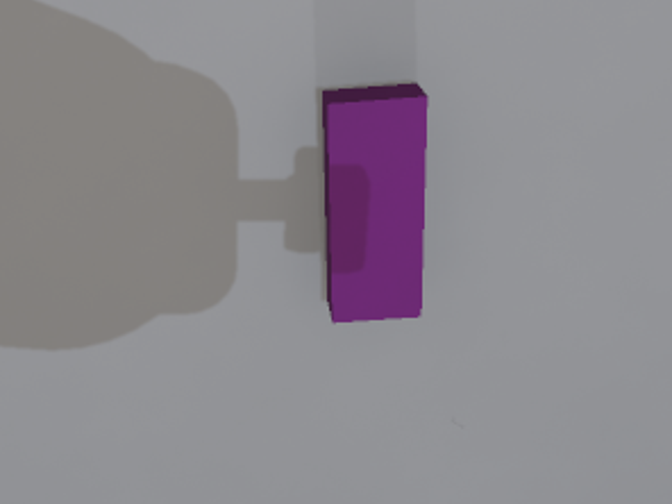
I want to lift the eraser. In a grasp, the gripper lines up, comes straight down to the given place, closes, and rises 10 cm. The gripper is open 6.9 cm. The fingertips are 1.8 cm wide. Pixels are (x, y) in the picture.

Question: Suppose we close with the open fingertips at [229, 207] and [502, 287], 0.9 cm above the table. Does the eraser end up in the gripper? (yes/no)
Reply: yes
